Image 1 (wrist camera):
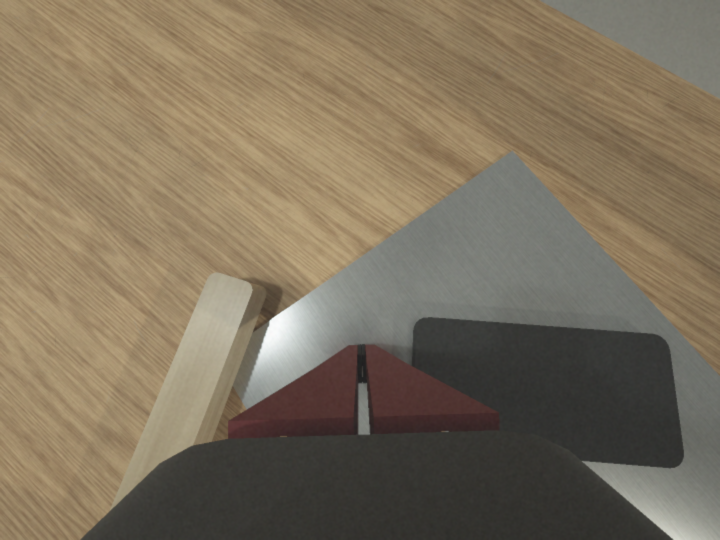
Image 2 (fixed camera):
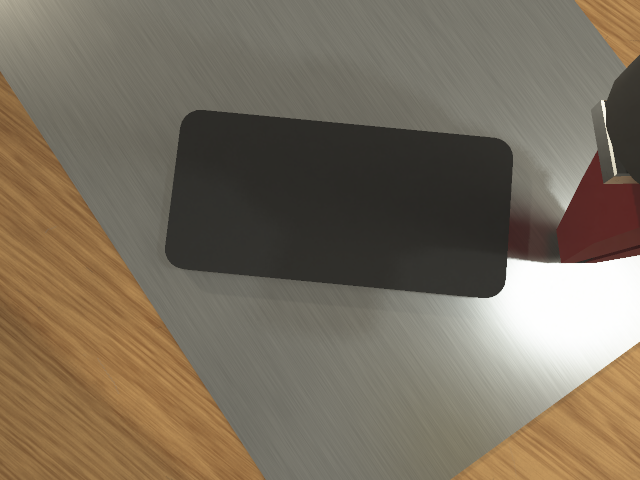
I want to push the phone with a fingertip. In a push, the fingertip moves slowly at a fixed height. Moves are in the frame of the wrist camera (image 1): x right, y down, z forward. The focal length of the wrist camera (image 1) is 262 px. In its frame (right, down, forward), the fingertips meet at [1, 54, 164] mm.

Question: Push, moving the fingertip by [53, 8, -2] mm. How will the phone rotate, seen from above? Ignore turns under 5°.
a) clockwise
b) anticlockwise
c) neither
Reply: c
